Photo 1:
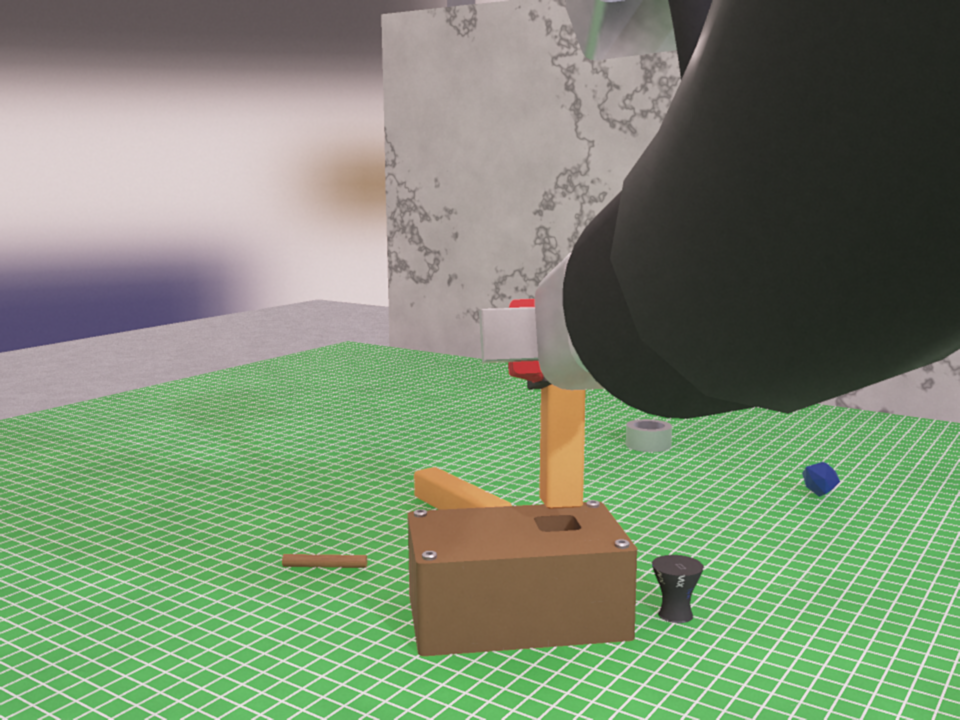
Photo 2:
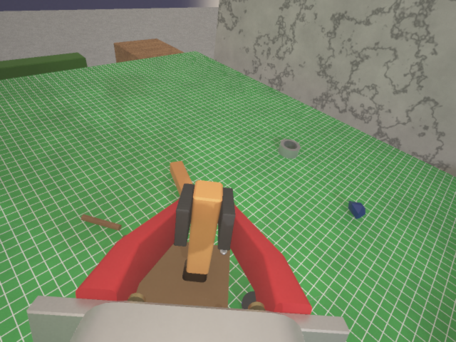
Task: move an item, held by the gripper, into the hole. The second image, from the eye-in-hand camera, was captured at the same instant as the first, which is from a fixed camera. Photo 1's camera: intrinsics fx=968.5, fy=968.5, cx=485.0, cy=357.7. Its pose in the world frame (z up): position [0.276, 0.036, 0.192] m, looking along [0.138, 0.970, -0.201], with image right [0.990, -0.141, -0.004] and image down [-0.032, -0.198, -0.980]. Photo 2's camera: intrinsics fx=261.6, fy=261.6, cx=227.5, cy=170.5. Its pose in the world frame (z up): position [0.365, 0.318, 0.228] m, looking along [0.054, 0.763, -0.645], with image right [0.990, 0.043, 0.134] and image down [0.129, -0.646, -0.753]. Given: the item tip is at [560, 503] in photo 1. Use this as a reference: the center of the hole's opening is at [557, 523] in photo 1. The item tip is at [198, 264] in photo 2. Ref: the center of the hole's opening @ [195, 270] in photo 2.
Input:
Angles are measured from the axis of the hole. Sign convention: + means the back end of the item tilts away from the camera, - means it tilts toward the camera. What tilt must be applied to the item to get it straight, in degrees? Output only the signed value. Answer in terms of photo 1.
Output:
-2.3
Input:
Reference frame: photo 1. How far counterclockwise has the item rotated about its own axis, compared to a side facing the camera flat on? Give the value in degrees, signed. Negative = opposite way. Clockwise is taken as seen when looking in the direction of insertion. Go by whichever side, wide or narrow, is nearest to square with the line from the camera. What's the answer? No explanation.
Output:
14.5
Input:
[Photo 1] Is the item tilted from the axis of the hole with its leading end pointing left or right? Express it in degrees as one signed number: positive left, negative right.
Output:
0.3
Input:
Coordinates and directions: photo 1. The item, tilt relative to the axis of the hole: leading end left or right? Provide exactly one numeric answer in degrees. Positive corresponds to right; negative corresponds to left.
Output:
-0.3
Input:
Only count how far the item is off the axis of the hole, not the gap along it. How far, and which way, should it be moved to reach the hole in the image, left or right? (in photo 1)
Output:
1.4 mm left
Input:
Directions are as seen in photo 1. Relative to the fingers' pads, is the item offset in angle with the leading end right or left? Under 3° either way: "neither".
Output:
neither
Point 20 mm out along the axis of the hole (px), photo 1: [557, 478]
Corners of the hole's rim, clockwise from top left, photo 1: [532, 516], [573, 514], [583, 529], [540, 532]
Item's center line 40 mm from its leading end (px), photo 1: [562, 411]
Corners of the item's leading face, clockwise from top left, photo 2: [189, 255], [208, 256], [206, 273], [187, 272]
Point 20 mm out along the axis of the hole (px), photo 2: [197, 255]
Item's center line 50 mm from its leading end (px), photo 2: [204, 219]
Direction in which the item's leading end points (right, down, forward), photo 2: [-0.15, 0.77, 0.61]
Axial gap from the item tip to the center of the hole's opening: 9.0 mm
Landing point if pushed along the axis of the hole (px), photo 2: [197, 270]
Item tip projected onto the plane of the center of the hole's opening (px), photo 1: [560, 523]
